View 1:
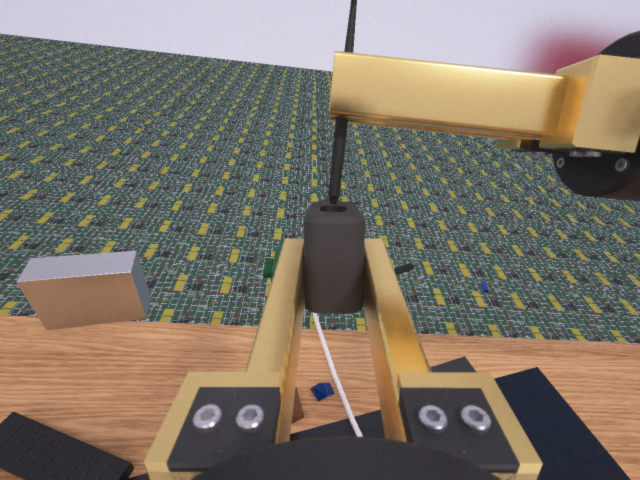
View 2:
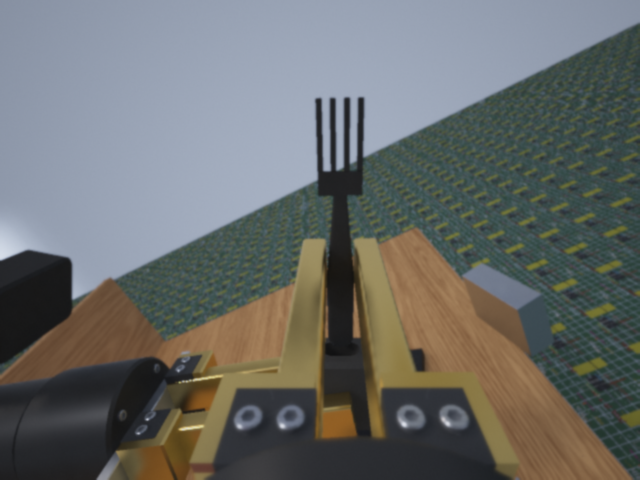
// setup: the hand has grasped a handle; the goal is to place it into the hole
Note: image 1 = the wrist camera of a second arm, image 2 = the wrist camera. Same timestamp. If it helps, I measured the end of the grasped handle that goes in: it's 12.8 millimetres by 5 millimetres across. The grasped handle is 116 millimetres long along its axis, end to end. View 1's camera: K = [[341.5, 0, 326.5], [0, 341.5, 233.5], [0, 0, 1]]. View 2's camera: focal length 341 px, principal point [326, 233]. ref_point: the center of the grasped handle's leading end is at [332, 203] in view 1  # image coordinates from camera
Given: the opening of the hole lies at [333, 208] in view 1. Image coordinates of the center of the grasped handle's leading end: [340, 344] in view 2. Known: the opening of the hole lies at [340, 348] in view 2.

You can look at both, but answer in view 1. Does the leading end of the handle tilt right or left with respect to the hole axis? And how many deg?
6 deg left
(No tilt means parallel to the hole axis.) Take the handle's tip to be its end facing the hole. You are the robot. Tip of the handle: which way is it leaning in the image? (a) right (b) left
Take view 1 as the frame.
b
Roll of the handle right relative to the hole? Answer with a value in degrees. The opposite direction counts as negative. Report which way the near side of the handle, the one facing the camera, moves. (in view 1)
0
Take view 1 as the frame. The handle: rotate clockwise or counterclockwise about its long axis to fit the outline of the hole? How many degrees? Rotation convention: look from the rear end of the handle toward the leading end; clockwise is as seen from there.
0 deg
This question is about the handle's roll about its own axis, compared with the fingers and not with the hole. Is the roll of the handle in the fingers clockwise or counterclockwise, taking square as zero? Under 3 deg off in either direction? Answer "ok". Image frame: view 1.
ok
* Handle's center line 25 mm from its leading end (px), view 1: [339, 144]
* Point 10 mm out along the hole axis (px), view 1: [333, 185]
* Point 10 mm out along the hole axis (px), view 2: [340, 331]
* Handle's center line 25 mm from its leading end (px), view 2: [340, 302]
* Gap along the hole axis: 2.4 mm
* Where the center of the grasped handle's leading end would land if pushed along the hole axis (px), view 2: [340, 348]
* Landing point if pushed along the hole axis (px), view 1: [332, 208]
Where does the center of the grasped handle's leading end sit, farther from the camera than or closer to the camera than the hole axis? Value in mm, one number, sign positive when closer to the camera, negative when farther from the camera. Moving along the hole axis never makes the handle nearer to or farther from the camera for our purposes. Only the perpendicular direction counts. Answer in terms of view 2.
-0.3
